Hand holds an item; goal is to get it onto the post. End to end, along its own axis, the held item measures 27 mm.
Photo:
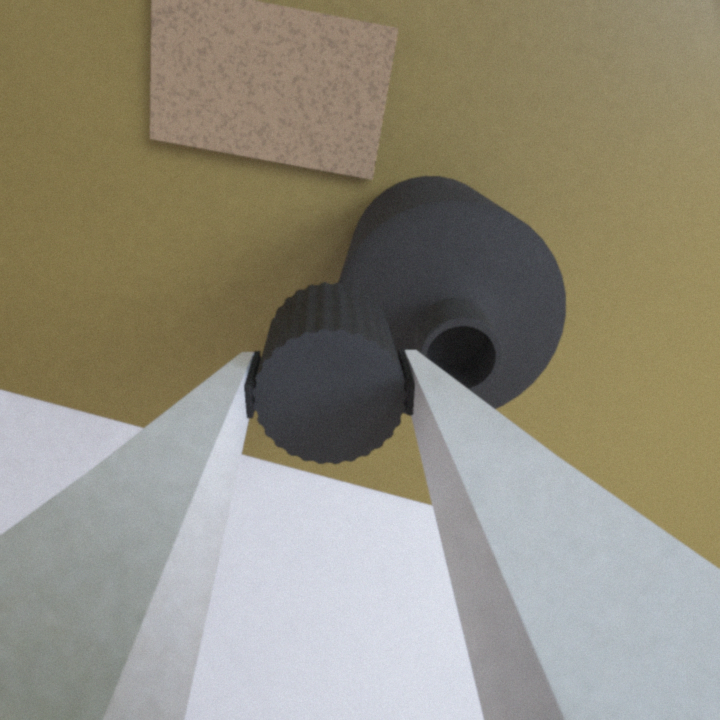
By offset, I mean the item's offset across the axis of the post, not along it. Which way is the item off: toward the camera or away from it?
Toward the camera, 13 mm.

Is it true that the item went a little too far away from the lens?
No

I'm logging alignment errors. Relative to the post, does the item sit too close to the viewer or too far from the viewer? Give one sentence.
It sits too close to the viewer.

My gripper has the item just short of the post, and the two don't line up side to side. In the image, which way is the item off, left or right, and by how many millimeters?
Left, 30 mm

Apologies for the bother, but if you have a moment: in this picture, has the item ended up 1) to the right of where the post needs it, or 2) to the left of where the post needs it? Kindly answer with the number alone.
2

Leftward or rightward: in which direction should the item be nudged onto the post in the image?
Rightward

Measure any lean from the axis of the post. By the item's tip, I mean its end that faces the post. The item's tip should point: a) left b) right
b

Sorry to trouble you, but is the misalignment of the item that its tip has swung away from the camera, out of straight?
No

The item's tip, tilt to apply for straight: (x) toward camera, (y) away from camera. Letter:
y

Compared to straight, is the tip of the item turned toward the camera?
Yes
